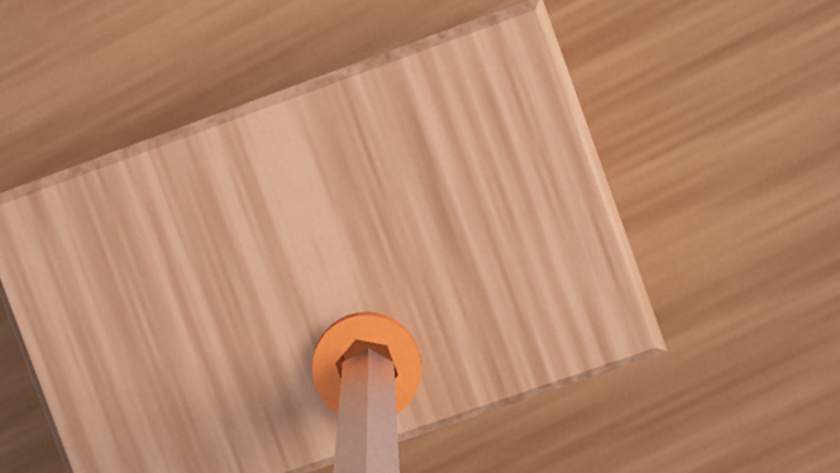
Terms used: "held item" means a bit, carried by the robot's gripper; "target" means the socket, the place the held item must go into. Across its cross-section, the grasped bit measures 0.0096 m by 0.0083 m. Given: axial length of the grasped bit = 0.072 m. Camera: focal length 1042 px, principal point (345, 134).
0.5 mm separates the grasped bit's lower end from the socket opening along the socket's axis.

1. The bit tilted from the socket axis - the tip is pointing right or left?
left

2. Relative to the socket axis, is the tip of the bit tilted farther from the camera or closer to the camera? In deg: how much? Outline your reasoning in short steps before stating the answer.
If it were straight, the bit would be seen about 16° from end-on
It's seen about 21° from end-on
Its rear end leans 21 - 16 = 5° farther from the camera, so its tip points closer to the camera
So: 5° closer

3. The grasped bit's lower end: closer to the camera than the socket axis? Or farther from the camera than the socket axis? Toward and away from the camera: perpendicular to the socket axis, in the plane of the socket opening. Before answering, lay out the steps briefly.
Tip at (368, 375), socket at (366, 369)
Gap along the axis ≈ 0.5 mm
Pushed straight in, it lands at (368, 374)
Its miss has a component of 4.9 px farther from the camera
Scale that way ≈ 6.01 px/mm
Offset = 4.9 / 6.01 = 0.8 mm
So: farther

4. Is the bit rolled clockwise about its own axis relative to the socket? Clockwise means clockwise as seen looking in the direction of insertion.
yes
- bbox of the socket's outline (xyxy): [336, 339, 396, 398]
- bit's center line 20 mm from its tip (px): (367, 426)
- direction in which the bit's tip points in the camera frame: [0.03, -0.14, 0.99]
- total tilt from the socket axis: 5°
